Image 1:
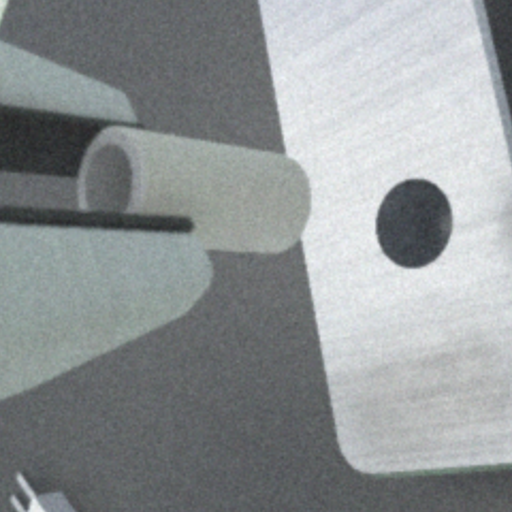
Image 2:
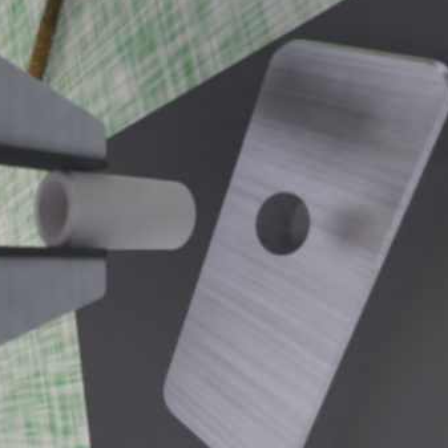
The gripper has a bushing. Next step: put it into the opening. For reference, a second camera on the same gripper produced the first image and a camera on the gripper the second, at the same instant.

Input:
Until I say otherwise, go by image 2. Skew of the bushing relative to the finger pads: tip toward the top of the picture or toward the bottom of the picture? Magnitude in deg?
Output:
up, 1°
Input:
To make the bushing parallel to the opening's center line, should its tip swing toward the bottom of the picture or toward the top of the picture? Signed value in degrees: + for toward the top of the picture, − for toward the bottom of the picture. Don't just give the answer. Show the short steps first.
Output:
Tip at (170, 215)
20 mm back along its center line: (85, 210)
If it were straight, that would be at (86, 209)
The difference has a component of 1.1 px toward the bottom of the picture
At about 5.89 px/mm, that's 1.1 / 5.89 = 0.2 mm
Its rear end leans asin(0.2 / 20) = 1° that way, so its tip points toward the top of the picture
Final answer: -1
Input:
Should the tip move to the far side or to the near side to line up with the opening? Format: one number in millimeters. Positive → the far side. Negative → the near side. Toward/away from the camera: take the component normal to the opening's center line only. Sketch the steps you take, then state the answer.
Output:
Image 2: tip at (170, 215), opening at (281, 223)
Image 1: tip at (274, 203), opening at (412, 223)
Let g be the gap along the axis, d the offset away from image 2's camera, and s the offset downward in image 2
s ≈ -0.1 mm
In image 2 it looks 20.5 mm out along the axis: 0.57 g + 0.82 d = 20.5
In image 1 it looks 17.7 mm out along the axis: 0.57 g - 0.65 d + 0.5 s = 17.7
Solving: g = 33.3 mm, d = 1.9 mm
Final answer: -1.9
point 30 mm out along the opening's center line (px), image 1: (281, 212)
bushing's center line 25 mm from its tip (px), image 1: (119, 186)
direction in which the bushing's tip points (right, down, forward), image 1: [0.76, 0.02, 0.64]
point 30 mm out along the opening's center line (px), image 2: (189, 217)
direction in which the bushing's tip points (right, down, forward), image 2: [0.79, -0.01, 0.62]
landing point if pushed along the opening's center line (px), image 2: (274, 222)
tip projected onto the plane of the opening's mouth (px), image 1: (421, 217)
